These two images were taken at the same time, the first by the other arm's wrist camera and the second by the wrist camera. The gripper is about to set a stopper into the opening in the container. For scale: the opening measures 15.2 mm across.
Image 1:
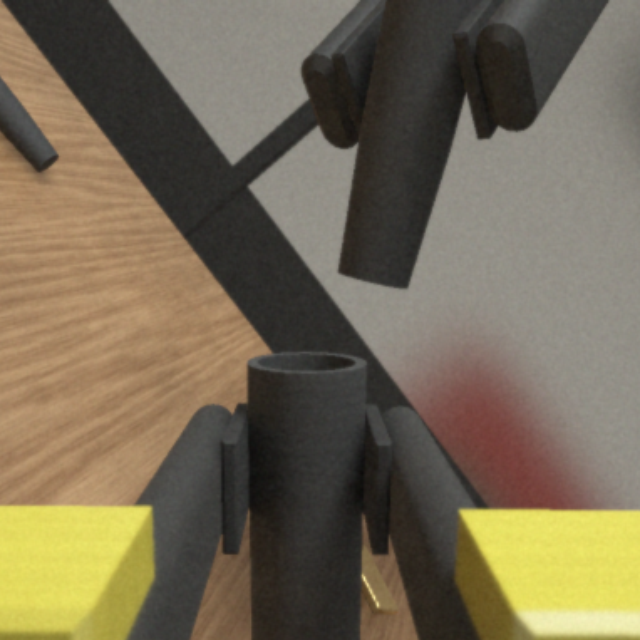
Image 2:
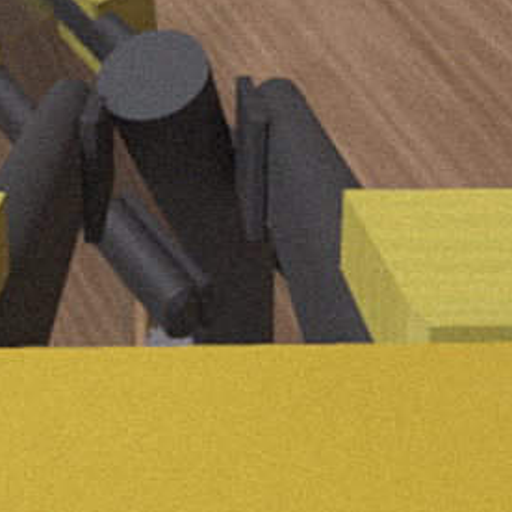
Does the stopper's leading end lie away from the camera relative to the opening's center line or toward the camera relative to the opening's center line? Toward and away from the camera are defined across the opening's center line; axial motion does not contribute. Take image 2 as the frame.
toward
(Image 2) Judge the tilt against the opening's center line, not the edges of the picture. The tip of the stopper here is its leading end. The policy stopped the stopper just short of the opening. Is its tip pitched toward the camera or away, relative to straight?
Its tip is pitched away from the camera.
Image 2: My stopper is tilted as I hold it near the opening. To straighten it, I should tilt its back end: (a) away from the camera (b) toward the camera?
a
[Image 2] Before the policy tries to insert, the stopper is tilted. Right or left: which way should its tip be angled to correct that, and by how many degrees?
Left, 10 degrees
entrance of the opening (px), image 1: [306, 362]
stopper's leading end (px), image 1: [372, 280]
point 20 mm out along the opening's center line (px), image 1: [307, 227]
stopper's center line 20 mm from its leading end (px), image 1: [402, 154]
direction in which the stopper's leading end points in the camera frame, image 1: [-0.22, 0.93, 0.29]
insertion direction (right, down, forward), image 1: [-0.01, 0.95, 0.30]
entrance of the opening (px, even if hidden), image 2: [226, 206]
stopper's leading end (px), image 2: [221, 242]
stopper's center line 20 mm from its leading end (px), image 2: [194, 177]
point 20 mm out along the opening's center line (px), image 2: [222, 133]
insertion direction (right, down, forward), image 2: [0.05, 0.66, 0.75]
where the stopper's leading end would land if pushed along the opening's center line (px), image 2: [223, 281]
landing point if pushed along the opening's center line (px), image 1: [370, 348]
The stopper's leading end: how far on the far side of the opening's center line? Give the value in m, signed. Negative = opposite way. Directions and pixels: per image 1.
0.0140
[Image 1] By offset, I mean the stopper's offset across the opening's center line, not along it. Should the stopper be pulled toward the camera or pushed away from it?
pulled
